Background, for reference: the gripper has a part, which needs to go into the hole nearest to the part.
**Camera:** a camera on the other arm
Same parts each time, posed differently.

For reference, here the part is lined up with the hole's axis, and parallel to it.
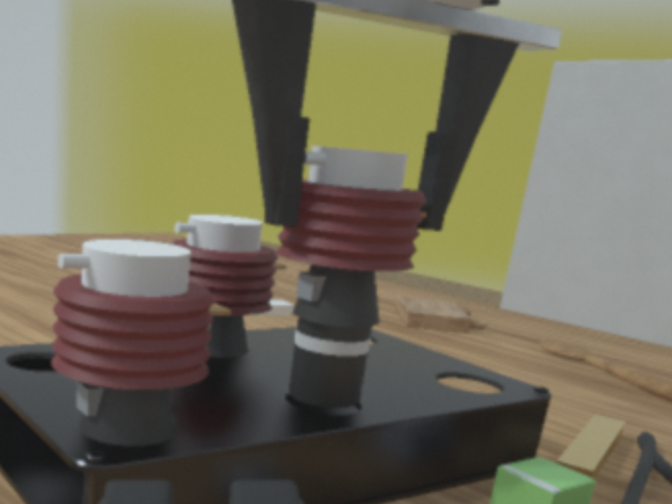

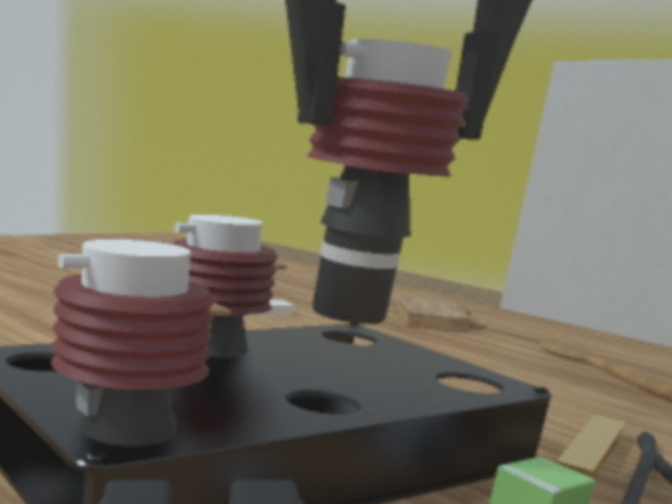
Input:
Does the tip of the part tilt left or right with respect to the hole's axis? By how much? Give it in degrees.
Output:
Left, 3°

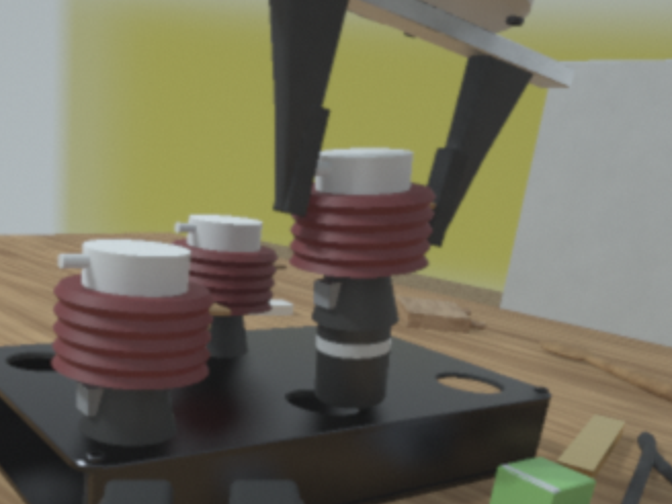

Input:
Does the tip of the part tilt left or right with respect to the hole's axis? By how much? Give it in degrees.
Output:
Right, 5°

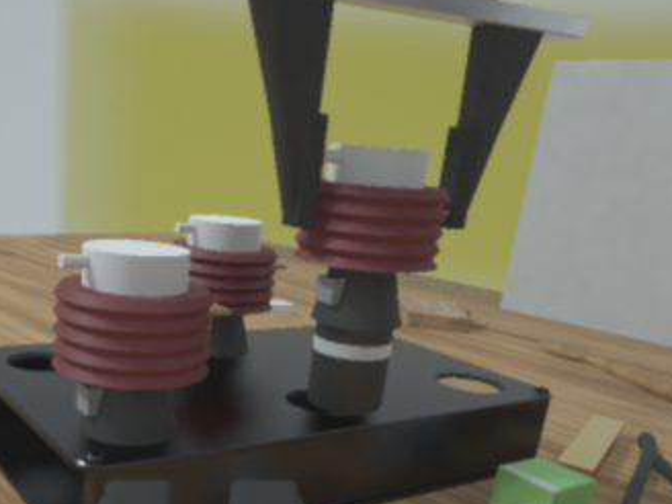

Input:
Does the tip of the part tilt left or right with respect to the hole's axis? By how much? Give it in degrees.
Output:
Right, 1°

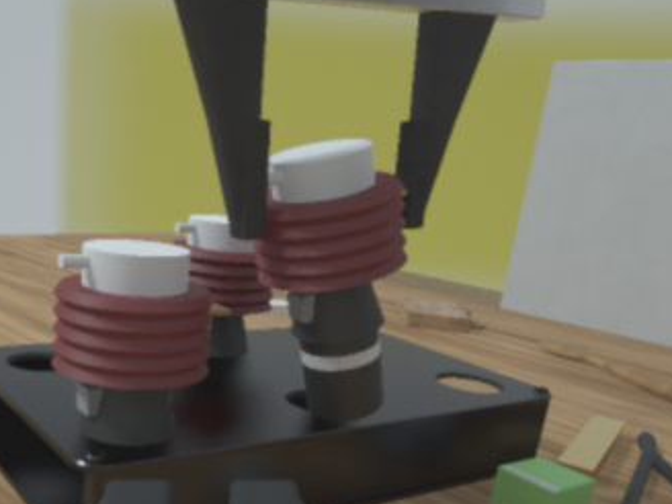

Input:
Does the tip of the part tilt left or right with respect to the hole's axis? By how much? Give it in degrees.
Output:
Right, 13°
